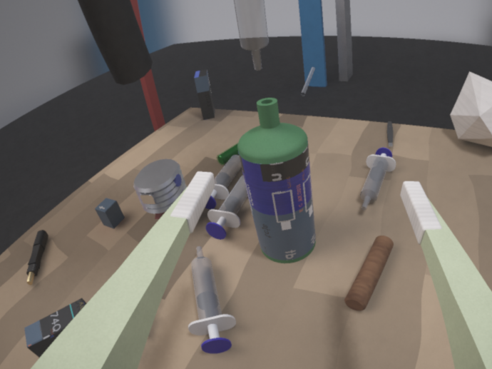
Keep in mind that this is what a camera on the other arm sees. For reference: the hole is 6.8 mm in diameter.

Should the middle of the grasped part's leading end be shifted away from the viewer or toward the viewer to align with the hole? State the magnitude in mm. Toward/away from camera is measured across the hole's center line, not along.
4.0 mm toward

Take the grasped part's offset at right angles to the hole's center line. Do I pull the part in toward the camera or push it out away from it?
Pull it in toward the camera, 4.0 mm.

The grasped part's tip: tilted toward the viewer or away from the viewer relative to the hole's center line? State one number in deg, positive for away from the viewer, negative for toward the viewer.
18.8
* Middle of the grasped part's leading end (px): [258, 68]
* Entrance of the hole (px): [266, 101]
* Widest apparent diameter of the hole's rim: 12 px
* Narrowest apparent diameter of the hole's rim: 4 px
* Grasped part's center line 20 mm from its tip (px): [253, 37]
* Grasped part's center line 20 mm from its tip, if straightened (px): [253, 33]
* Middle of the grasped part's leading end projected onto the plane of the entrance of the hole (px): [262, 99]
